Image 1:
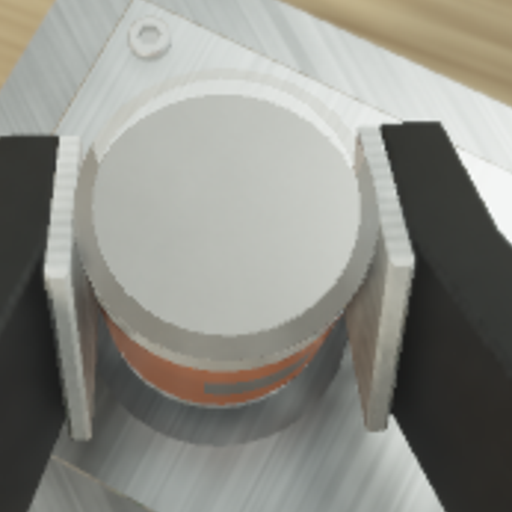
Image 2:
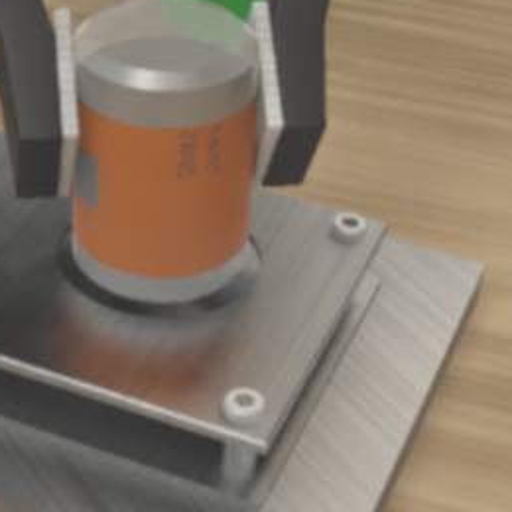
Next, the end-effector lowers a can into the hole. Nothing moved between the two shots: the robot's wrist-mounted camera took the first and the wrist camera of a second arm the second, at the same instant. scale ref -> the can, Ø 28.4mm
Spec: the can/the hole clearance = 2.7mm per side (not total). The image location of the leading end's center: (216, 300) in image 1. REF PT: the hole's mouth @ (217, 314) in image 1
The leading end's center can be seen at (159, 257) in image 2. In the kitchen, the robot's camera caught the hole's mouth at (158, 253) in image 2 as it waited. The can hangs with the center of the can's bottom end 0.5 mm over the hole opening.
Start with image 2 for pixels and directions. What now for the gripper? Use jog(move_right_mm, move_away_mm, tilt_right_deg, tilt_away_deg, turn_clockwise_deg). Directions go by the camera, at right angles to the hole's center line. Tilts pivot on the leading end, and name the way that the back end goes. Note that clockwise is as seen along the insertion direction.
jog(-0.3, 1.8, 1, -1, 0)
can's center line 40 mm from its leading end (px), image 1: (225, 209)
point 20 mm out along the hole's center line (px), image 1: (216, 276)
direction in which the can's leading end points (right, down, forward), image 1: [0.03, 0.22, 0.98]
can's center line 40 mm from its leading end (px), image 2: (165, 42)
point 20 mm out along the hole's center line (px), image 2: (164, 151)
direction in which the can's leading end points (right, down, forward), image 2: [0.00, 0.86, 0.52]
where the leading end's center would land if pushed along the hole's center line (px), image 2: (159, 260)
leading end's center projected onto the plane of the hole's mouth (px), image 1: (216, 301)
